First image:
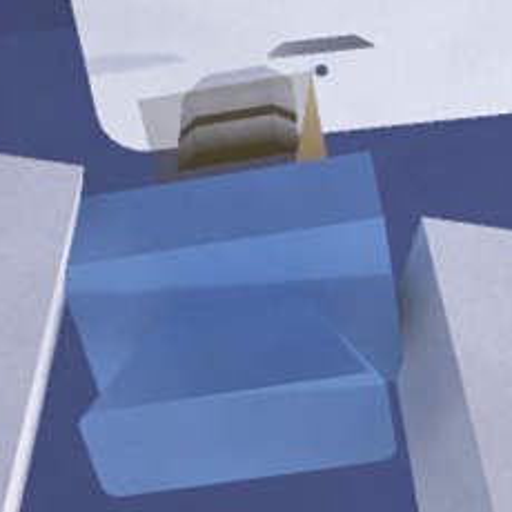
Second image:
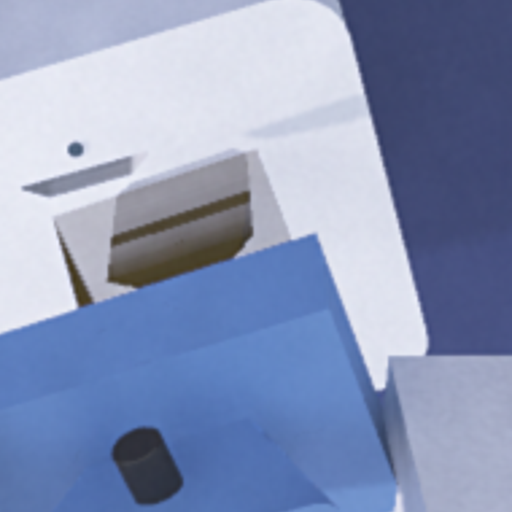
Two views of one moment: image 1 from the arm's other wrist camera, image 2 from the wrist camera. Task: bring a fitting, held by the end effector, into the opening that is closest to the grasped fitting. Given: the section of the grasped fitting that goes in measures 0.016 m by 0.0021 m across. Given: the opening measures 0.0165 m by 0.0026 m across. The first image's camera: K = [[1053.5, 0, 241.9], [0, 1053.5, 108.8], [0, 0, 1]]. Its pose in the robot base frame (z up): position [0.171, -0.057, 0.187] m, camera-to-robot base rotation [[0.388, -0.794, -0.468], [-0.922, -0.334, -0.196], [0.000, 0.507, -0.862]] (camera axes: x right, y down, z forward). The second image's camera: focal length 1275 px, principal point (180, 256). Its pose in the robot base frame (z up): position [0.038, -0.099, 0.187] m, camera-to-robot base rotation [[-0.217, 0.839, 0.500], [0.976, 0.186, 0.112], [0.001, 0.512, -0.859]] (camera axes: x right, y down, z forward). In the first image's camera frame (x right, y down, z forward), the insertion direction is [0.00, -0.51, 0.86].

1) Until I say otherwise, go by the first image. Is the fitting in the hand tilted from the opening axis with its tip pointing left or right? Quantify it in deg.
Left, 1°

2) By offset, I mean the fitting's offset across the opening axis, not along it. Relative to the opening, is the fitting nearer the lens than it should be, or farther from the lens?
Farther

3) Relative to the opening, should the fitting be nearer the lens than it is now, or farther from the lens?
Nearer

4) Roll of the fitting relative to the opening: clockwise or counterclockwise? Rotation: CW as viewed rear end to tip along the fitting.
Counterclockwise

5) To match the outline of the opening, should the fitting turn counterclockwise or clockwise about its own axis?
Clockwise
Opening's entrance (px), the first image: (319, 45)
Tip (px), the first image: (235, 75)
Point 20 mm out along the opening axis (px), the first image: (328, 115)
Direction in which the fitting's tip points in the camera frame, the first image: [-0.01, -0.51, 0.86]
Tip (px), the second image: (183, 171)
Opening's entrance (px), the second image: (86, 177)
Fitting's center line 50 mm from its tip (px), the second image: (179, 448)
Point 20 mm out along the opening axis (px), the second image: (75, 262)
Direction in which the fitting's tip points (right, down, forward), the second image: [0.01, -0.51, 0.86]
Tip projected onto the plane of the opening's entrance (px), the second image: (183, 149)
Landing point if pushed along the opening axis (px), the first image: (236, 56)

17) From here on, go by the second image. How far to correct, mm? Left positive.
11 mm

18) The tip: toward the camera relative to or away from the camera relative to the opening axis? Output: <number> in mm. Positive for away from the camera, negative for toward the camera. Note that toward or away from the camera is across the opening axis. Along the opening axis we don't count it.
-5
